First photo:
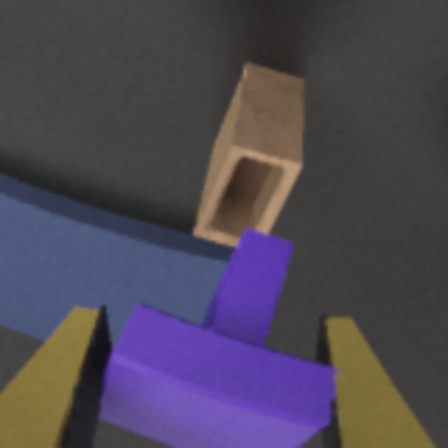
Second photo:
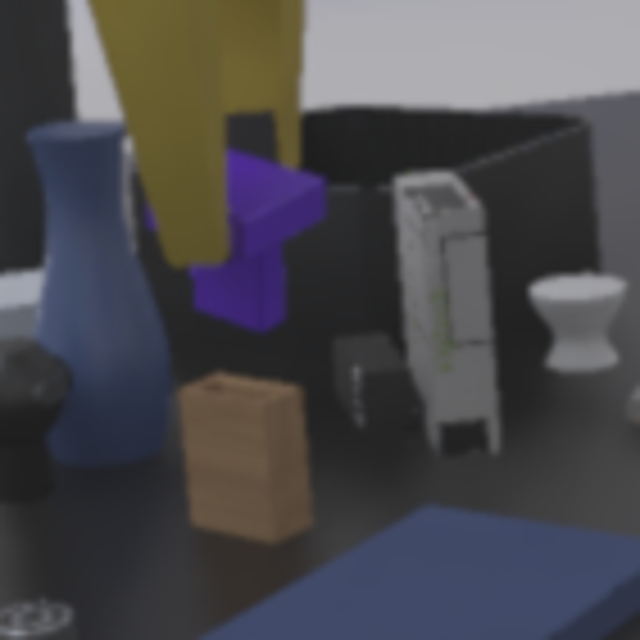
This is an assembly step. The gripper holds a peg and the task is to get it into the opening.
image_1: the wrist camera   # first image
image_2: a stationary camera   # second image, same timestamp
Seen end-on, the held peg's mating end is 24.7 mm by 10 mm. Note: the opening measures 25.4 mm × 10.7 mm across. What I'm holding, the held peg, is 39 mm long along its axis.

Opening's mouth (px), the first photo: [245, 202]
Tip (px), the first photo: [253, 265]
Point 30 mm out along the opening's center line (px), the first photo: [232, 294]
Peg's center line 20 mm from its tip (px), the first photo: [226, 342]
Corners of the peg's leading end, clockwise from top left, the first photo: [246, 227], [295, 243], [260, 299], [217, 284]
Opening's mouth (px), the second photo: [239, 388]
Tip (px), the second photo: [238, 312]
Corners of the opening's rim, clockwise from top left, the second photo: [193, 388], [218, 378], [286, 389], [261, 399]
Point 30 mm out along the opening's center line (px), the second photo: [230, 284]
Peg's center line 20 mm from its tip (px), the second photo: [237, 247]
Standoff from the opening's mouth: 21.0 mm
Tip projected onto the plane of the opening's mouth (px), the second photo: [245, 385]
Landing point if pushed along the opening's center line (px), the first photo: [260, 204]
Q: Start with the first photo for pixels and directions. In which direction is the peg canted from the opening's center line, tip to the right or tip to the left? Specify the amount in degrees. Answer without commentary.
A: 9° right
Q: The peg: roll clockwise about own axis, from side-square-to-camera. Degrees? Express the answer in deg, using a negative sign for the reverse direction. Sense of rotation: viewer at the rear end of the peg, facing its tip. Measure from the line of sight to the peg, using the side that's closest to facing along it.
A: 6
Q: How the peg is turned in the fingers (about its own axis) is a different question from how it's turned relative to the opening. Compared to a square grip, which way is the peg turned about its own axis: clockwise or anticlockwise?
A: Clockwise
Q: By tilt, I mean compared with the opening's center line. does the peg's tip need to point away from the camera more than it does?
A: yes
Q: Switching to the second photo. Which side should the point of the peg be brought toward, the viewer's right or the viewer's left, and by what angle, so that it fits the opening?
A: The viewer's right, 3°
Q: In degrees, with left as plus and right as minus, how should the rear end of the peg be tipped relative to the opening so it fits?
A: +3°
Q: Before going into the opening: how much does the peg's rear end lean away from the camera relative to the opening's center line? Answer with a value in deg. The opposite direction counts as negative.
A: -13
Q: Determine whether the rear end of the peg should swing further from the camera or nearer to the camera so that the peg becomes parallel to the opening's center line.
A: Further
